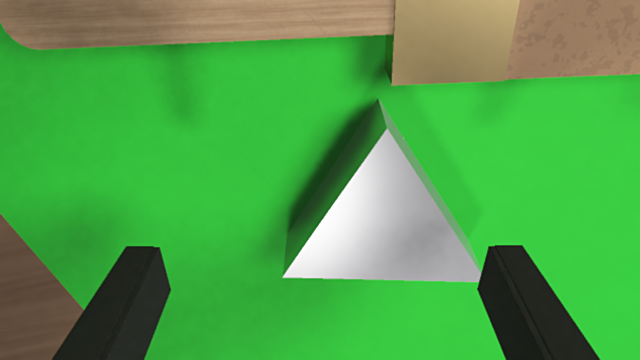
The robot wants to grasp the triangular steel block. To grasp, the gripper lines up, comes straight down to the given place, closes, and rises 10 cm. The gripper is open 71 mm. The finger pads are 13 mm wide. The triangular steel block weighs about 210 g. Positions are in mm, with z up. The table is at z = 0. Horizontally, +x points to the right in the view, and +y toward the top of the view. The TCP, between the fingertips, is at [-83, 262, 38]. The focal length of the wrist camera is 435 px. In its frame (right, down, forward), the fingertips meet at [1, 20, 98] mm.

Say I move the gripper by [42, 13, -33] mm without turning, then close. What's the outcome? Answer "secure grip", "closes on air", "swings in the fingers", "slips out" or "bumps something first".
bumps something first

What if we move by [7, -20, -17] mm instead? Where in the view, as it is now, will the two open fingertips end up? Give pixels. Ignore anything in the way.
[223, 276] and [474, 275]

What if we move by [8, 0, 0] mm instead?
[200, 268] and [516, 267]

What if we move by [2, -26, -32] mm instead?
[216, 256] and [439, 256]
